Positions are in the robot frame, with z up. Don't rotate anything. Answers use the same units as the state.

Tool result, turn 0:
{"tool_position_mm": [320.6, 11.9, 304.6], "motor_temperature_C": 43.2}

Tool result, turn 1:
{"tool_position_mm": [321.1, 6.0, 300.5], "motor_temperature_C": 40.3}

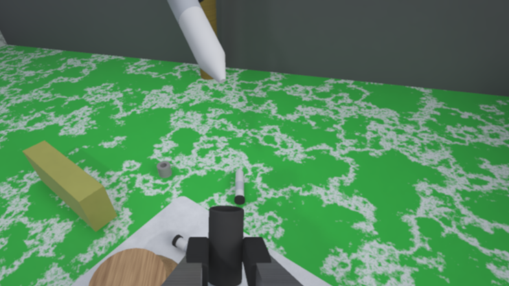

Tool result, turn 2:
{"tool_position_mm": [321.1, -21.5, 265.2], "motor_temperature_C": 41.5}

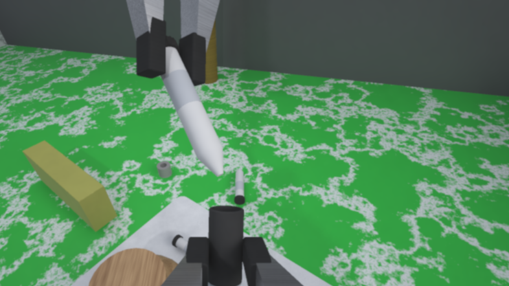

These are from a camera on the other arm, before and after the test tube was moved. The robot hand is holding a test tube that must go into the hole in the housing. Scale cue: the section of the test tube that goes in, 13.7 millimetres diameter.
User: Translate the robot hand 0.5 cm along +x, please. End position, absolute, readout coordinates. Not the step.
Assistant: [326.1, -21.5, 265.2]

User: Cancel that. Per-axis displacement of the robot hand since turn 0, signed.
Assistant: [0.5, -33.4, -39.4]
